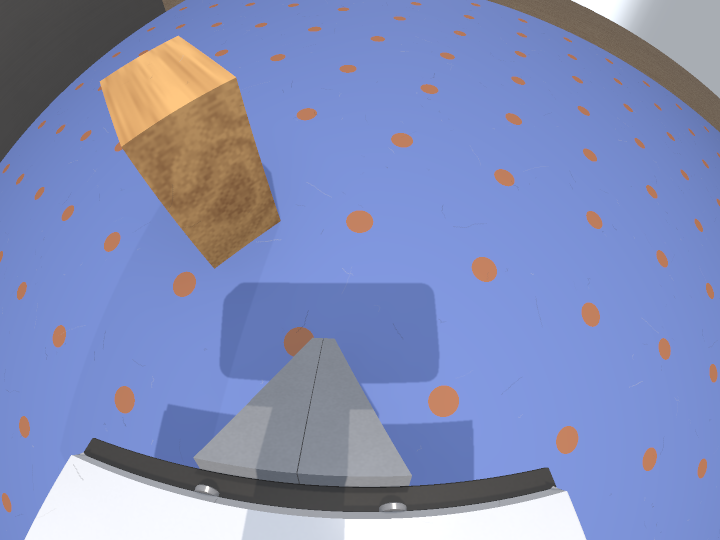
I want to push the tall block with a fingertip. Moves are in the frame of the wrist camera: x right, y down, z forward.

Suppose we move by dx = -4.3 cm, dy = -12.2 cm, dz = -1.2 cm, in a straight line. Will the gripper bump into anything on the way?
Yes
